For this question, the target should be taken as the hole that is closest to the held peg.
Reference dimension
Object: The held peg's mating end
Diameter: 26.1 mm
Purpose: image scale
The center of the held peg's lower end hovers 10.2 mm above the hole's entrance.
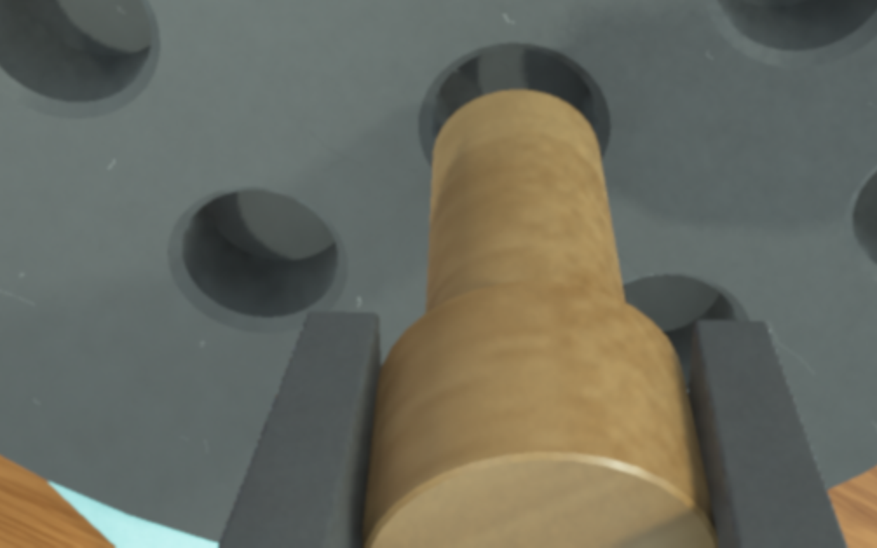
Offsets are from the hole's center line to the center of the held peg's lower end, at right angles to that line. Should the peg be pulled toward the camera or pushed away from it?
pushed
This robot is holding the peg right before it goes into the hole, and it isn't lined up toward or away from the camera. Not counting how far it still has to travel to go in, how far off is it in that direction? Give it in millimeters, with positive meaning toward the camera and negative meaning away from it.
+1 mm
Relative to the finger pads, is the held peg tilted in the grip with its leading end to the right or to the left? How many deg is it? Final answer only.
Left, 3°
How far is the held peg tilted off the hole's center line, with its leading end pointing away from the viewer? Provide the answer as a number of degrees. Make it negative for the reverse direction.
-3
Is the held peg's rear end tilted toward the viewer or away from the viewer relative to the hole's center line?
Away
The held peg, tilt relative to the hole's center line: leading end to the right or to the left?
Left
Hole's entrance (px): [514, 128]
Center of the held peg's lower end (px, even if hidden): [515, 154]
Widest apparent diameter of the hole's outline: 168 px
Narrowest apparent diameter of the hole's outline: 144 px
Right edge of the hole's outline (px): [598, 128]
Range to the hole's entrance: 19.2 cm
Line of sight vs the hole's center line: 31°
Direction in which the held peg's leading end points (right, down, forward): [-0.02, -0.48, 0.88]
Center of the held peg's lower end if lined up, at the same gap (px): [514, 162]
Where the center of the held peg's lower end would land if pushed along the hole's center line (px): [515, 121]
